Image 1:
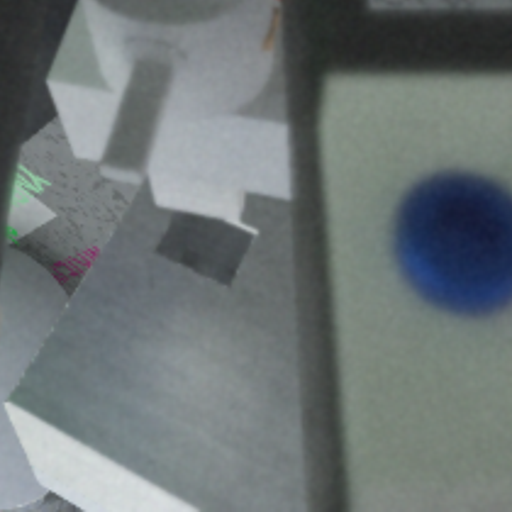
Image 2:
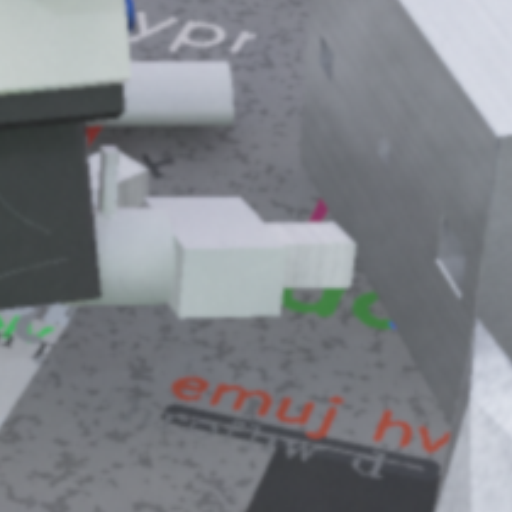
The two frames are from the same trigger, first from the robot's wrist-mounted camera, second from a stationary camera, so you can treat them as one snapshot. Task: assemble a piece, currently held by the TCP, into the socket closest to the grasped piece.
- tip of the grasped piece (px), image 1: [205, 186]
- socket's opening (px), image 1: [205, 241]
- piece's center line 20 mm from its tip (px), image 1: [191, 94]
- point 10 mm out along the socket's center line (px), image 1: [203, 198]
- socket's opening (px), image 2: [450, 256]
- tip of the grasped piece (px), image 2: [343, 254]
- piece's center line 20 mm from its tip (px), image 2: [209, 255]
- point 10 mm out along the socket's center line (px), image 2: [385, 264]
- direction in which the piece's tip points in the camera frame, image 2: [0.95, -0.03, 0.30]
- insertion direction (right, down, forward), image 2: [0.96, -0.13, 0.24]
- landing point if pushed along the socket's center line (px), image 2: [449, 242]
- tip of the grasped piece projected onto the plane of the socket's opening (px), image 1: [207, 257]
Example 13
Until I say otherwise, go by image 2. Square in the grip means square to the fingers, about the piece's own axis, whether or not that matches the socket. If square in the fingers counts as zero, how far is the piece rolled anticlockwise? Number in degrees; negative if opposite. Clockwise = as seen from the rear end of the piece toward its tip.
-13
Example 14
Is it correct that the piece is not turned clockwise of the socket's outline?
Yes
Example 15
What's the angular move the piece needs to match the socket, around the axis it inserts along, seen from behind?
13 degrees clockwise
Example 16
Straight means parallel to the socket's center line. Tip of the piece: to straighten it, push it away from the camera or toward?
Toward
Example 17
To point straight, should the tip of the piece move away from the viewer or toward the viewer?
toward
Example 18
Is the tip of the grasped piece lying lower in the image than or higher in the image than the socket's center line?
higher
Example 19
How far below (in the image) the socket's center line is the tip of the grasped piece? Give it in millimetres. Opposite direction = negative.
-2.1
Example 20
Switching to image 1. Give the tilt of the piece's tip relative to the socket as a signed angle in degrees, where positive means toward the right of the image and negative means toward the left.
+3°
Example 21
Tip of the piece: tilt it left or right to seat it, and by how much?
Left by 3°
